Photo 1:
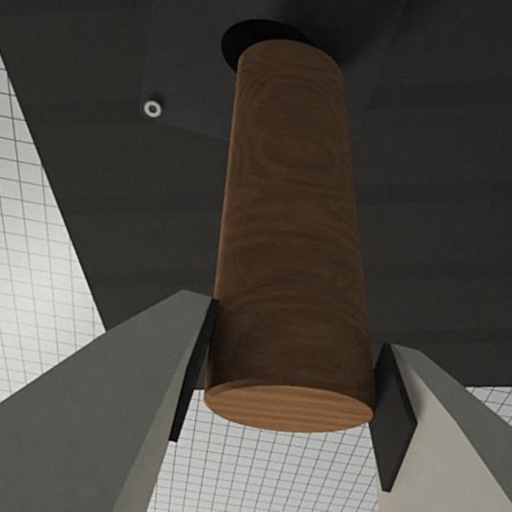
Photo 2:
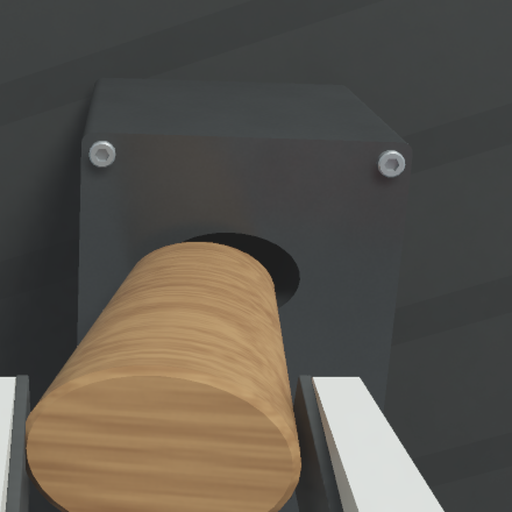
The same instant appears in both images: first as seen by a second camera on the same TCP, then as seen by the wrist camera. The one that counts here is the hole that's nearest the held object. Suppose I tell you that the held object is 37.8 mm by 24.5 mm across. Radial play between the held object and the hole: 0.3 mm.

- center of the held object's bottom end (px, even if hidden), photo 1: (290, 71)
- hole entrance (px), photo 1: (271, 56)
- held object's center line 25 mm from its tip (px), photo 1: (291, 113)
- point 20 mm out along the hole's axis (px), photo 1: (267, 75)
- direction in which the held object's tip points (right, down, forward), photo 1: [-0.01, -0.76, 0.64]
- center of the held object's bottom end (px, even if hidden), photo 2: (200, 288)
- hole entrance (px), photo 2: (227, 276)
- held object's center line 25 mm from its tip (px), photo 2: (195, 306)
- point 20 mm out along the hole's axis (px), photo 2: (234, 306)
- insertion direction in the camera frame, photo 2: [0.05, -0.27, 0.96]
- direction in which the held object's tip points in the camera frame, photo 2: [0.15, -0.07, 0.99]
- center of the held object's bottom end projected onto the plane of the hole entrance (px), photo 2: (198, 275)
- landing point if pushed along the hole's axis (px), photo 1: (292, 62)

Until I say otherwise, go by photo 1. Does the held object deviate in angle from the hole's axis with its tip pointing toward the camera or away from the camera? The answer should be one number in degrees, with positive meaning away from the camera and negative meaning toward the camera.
-12

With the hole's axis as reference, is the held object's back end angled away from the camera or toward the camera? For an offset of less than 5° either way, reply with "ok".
away

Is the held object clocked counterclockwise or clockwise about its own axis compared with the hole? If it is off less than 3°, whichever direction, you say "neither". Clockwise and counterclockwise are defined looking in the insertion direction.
neither

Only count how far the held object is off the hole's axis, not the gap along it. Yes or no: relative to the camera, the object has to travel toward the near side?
Yes

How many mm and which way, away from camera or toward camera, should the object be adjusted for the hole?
1 mm toward the camera.

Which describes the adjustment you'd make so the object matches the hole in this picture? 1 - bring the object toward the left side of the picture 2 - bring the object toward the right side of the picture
1

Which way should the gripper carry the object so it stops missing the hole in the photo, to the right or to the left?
It should carry it to the left.

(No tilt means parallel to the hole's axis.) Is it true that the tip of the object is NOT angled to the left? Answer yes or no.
no

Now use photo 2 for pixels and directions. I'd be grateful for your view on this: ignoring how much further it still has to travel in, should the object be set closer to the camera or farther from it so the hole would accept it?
farther
